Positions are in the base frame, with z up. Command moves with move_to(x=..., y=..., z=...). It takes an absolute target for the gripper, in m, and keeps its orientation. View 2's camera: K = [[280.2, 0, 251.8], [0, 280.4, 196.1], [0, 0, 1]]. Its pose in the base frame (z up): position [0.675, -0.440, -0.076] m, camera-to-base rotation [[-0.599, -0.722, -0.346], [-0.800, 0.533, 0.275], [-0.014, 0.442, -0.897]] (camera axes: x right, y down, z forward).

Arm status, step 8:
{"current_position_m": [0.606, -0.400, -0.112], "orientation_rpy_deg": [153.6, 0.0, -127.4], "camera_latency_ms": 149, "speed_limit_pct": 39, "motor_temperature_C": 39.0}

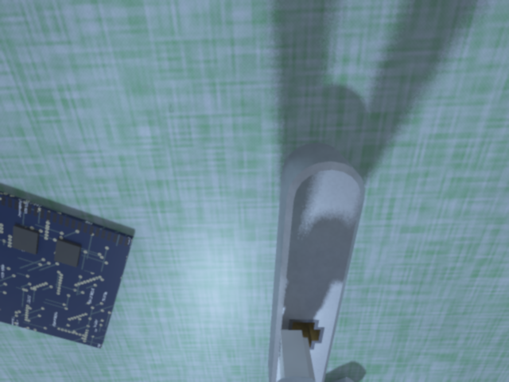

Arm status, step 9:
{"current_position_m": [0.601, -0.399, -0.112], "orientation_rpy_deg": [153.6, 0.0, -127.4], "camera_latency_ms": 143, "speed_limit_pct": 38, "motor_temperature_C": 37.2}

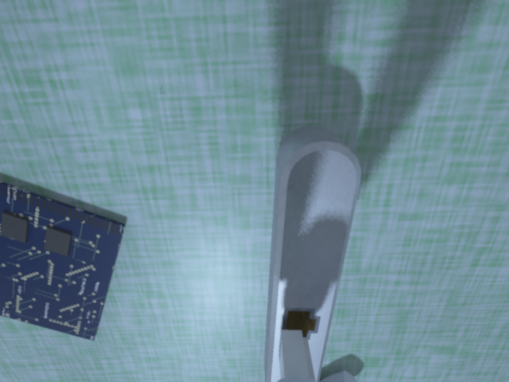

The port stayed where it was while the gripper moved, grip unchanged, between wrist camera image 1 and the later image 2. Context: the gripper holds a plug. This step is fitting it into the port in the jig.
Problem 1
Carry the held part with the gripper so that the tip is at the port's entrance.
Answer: move_to(x=0.604, y=-0.404, z=-0.115)

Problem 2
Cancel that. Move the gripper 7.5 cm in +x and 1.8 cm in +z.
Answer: move_to(x=0.676, y=-0.399, z=-0.094)

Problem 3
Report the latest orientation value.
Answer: [153.6, 0.0, -127.4]
